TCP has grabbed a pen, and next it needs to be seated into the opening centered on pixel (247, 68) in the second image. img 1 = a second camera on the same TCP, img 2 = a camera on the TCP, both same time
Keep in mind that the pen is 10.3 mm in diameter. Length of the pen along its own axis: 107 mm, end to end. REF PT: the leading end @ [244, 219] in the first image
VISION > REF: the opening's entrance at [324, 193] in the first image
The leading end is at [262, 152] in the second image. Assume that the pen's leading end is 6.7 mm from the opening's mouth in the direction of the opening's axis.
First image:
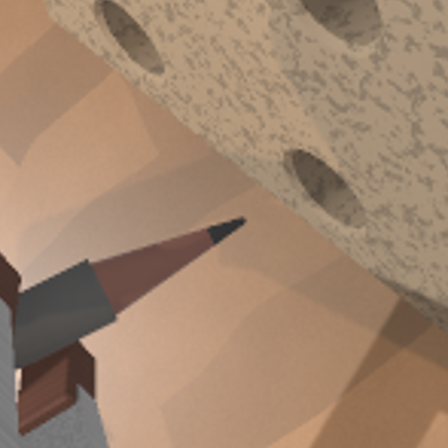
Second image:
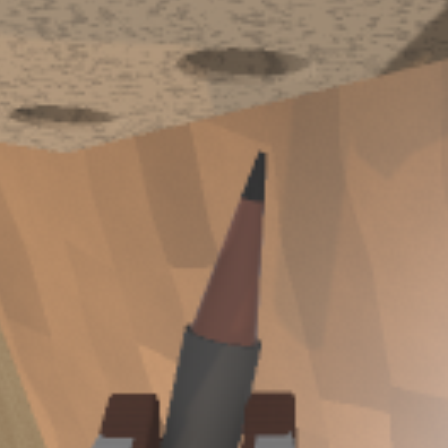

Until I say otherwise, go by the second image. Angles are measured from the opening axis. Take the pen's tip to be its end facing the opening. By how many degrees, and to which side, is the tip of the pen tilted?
11° to the right

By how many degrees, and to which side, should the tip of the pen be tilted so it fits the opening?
11° to the left

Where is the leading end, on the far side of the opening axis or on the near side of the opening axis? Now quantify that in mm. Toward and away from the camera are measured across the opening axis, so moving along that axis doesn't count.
far side, 14.1 mm

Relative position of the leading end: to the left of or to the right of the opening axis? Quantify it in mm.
right, 2.0 mm

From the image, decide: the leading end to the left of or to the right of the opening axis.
right

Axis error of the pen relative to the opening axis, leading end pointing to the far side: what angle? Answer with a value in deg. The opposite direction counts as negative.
-15

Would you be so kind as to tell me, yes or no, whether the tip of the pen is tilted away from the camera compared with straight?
No
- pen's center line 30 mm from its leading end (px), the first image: [66, 307]
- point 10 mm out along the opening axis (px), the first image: [274, 240]
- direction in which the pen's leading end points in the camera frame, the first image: [0.90, -0.44, 0.03]
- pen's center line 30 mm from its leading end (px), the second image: [214, 378]
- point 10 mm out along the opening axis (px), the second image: [245, 157]
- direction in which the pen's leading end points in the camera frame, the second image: [0.23, -0.93, -0.29]
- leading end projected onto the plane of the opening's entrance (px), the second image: [264, 97]
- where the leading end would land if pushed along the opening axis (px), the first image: [276, 190]

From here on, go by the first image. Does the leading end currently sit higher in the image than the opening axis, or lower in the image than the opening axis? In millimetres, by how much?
higher, 5.2 mm

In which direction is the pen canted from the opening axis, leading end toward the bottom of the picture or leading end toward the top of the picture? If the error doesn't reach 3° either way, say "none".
down
